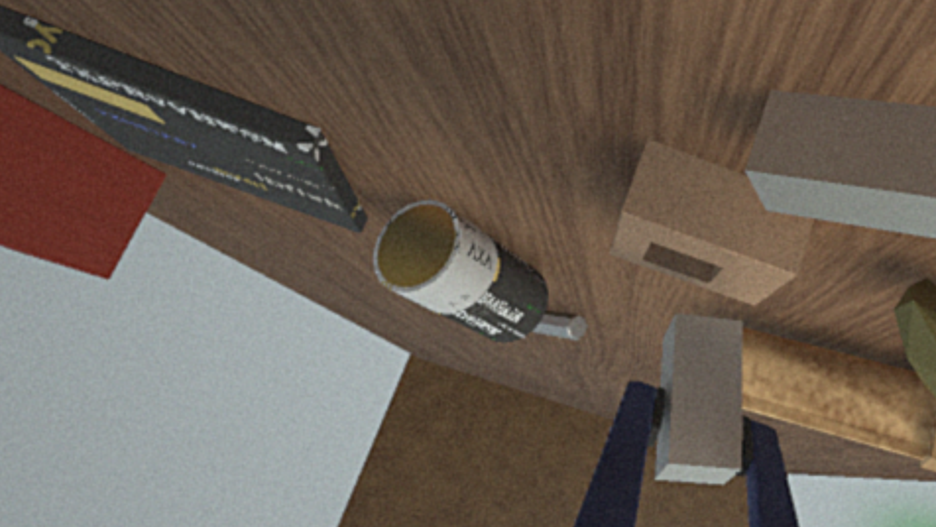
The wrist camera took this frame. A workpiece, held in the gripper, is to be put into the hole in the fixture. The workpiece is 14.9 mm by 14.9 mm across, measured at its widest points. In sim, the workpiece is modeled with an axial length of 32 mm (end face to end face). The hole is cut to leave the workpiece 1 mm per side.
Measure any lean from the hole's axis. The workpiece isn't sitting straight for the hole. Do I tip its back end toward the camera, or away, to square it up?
Away
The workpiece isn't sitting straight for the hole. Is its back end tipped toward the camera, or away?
Toward
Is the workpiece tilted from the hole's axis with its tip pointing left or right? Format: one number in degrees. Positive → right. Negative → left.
-14
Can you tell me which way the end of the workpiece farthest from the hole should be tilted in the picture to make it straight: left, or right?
Left
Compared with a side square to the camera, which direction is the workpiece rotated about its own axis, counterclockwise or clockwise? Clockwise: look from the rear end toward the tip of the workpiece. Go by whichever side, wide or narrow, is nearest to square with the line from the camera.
Clockwise
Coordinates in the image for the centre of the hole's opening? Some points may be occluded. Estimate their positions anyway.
(681, 263)
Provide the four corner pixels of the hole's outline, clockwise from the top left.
(650, 241), (723, 268), (708, 283), (642, 259)
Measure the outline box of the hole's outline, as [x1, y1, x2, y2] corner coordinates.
[642, 241, 723, 283]
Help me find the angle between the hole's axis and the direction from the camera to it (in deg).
75 degrees
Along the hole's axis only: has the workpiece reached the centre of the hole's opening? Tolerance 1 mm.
No
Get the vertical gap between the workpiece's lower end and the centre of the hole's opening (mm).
13.0 mm
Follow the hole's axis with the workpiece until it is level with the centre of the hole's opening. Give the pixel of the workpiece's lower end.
(718, 276)
